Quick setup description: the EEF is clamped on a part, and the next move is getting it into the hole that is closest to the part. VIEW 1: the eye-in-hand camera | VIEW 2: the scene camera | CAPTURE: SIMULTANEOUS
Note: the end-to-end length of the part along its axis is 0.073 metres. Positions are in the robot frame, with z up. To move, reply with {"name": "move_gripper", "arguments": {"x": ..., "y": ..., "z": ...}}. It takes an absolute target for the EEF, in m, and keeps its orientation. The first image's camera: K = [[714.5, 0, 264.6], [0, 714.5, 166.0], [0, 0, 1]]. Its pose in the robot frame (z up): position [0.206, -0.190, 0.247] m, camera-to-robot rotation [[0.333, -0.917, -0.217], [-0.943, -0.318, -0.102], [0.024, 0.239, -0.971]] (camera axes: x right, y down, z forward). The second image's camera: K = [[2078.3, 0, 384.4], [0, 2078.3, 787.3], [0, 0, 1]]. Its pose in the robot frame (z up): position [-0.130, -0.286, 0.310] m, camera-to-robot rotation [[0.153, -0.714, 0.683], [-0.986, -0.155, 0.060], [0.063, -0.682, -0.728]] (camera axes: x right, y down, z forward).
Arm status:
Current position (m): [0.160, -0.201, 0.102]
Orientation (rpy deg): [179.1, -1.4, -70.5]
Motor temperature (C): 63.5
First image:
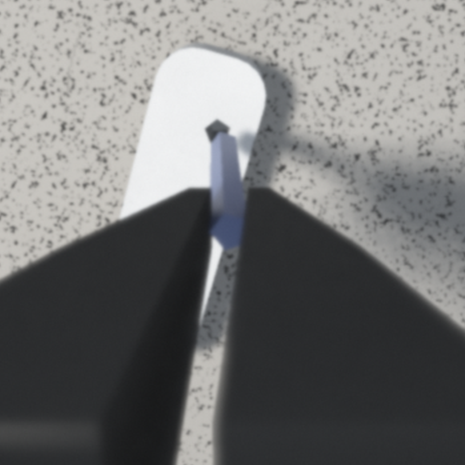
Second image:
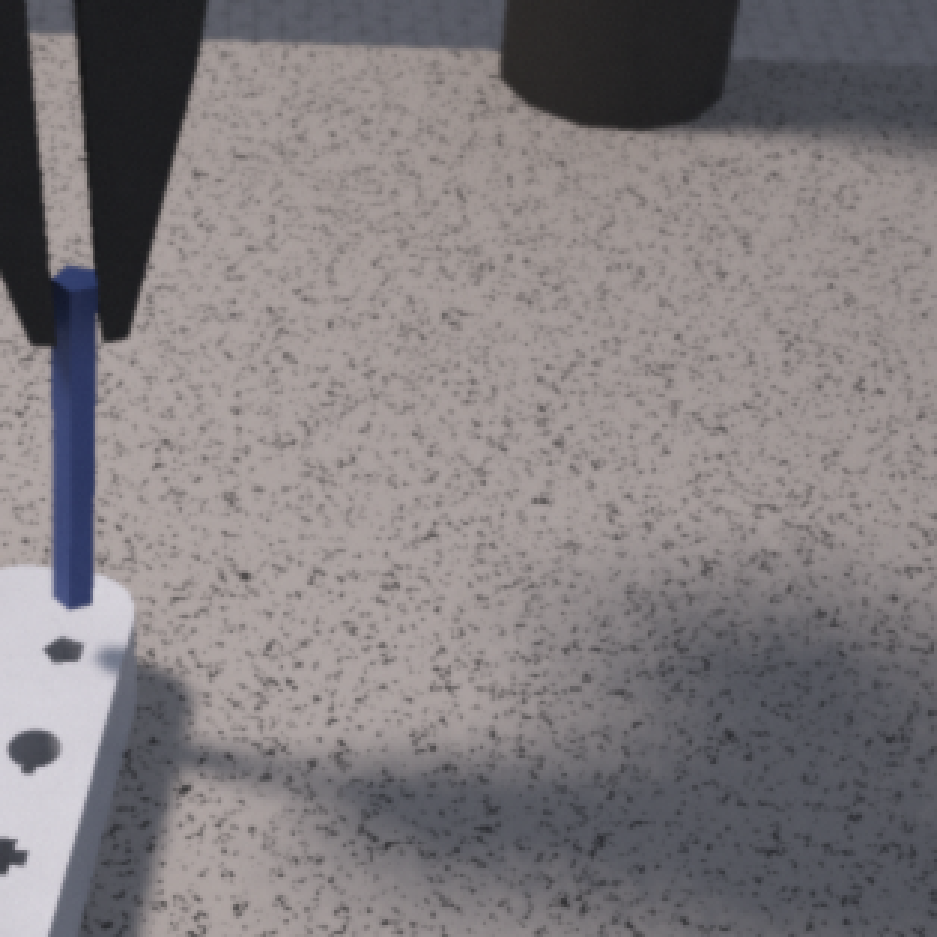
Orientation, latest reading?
[179.1, -1.4, -70.5]
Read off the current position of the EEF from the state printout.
[0.160, -0.201, 0.102]
